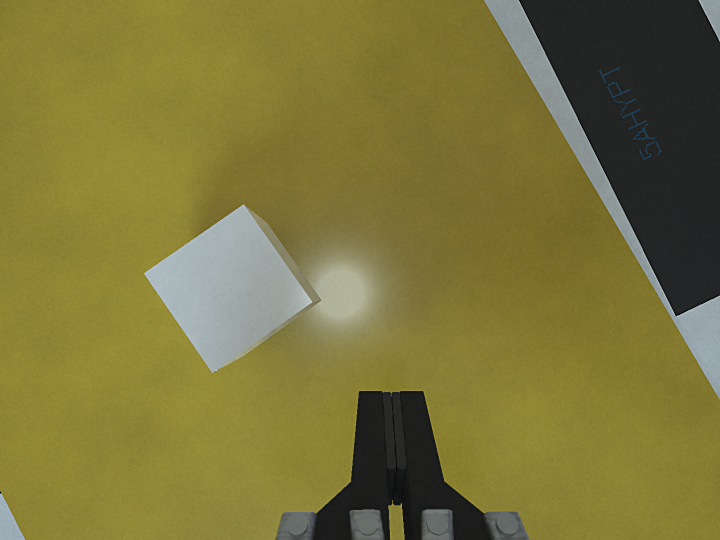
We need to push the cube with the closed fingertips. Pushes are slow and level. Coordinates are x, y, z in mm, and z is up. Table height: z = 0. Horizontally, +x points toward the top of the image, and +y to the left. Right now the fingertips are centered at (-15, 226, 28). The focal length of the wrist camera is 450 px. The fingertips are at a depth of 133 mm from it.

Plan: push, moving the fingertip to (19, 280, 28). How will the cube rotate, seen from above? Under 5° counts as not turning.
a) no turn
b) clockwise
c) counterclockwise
b

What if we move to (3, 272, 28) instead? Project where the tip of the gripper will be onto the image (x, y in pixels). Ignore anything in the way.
(235, 352)

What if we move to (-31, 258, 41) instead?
(274, 486)

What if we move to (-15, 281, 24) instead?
(206, 409)

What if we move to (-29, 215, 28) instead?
(426, 460)

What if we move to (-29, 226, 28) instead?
(389, 460)

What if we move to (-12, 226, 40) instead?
(392, 414)

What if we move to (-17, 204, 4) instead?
(446, 402)
